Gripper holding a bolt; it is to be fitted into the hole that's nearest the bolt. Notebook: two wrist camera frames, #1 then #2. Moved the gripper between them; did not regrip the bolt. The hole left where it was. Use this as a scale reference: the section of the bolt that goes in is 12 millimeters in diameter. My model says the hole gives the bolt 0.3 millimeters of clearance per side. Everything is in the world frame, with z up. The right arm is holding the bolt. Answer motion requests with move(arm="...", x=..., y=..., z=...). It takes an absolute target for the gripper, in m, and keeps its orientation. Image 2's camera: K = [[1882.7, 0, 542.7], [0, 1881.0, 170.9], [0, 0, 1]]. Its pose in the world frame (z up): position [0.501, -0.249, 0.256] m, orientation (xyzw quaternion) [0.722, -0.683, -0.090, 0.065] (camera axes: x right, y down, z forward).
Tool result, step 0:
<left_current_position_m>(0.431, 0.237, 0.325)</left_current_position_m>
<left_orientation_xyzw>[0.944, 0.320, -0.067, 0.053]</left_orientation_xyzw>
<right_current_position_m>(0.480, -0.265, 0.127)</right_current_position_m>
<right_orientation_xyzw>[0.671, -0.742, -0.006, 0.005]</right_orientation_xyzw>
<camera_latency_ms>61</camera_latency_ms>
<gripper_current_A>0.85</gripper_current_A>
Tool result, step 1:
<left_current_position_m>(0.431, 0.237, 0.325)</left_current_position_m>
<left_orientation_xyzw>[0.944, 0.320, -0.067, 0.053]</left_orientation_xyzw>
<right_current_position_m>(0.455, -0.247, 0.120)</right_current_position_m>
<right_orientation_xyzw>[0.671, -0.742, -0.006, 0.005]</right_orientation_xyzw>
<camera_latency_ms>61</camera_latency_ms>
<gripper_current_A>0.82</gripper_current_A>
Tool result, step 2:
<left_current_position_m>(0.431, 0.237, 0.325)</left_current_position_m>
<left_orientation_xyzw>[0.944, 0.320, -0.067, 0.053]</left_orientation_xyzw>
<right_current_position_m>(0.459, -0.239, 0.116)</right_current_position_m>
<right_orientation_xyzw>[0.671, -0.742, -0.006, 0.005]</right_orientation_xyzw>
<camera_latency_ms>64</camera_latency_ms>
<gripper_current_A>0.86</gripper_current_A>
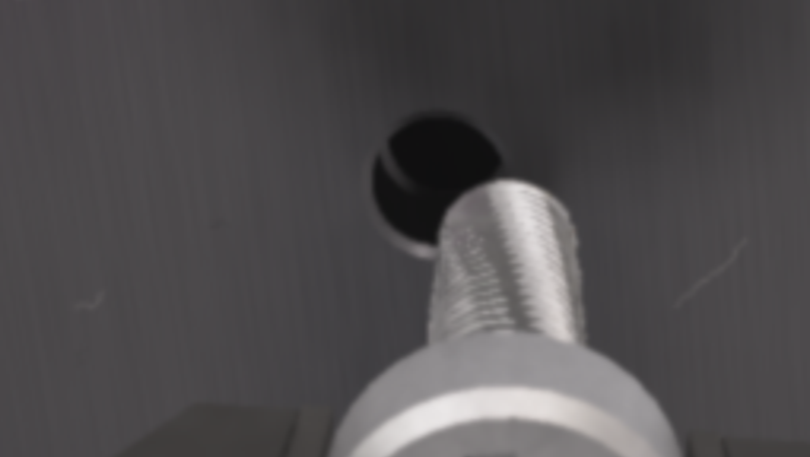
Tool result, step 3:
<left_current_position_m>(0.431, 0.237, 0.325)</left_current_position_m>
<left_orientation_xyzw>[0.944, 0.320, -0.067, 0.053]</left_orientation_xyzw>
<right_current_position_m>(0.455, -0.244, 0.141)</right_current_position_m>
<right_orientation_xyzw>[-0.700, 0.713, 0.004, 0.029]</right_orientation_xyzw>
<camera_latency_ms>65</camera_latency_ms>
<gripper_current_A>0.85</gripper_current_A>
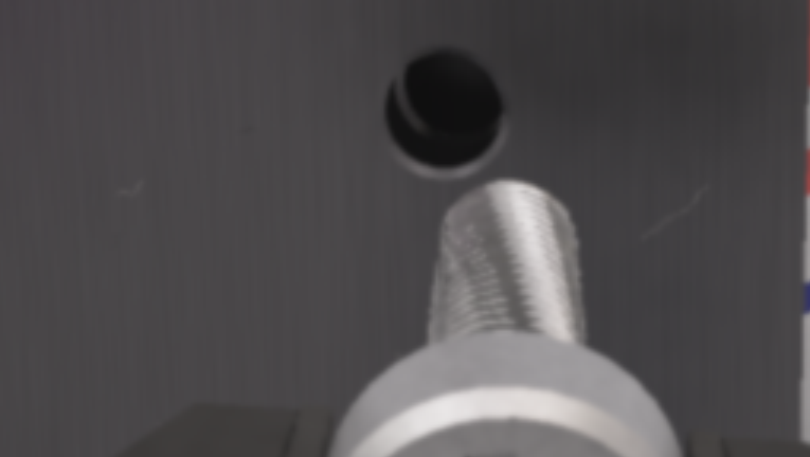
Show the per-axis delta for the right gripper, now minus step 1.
(0.000, 0.003, 0.021)
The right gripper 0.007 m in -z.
move(arm="right", x=0.455, y=-0.244, z=0.134)
